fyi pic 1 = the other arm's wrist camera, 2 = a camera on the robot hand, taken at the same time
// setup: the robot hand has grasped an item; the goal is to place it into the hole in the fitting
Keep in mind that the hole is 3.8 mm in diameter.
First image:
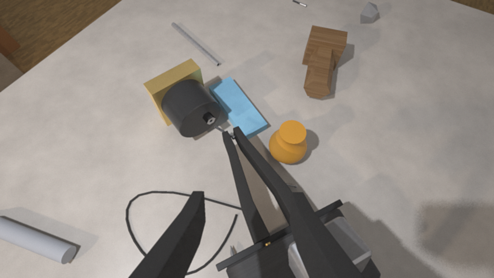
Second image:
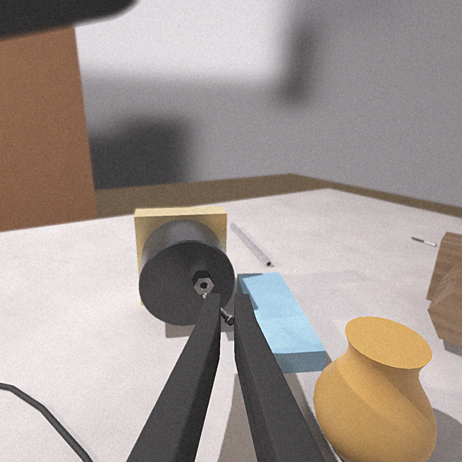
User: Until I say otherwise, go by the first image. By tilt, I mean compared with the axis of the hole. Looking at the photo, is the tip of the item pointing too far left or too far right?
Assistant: It's pointing too far left.

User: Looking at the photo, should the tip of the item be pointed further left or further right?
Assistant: It should be pointed further right.

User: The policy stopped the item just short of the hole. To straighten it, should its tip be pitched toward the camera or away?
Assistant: Its tip should be pitched away from the camera.

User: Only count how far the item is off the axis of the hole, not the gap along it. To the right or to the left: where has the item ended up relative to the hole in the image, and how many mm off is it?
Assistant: To the left, 0.8 mm
